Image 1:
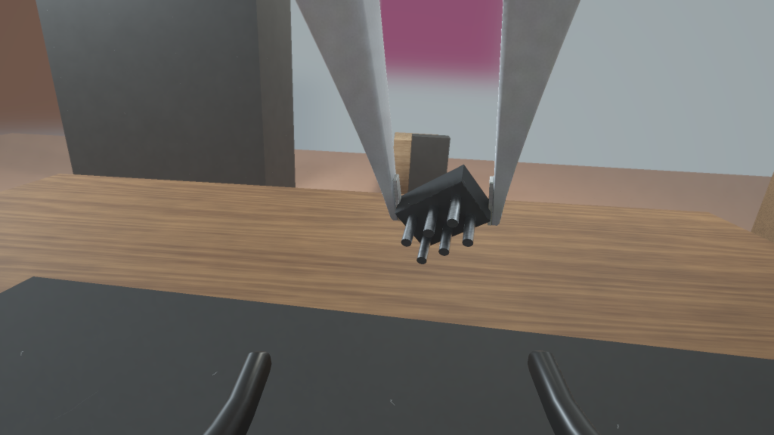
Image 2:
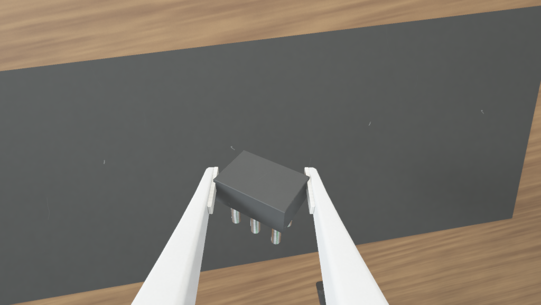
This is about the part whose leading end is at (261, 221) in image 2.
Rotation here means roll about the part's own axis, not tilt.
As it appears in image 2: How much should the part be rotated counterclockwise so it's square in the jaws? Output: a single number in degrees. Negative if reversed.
31

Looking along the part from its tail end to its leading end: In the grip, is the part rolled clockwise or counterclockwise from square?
clockwise

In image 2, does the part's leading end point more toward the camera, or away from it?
away
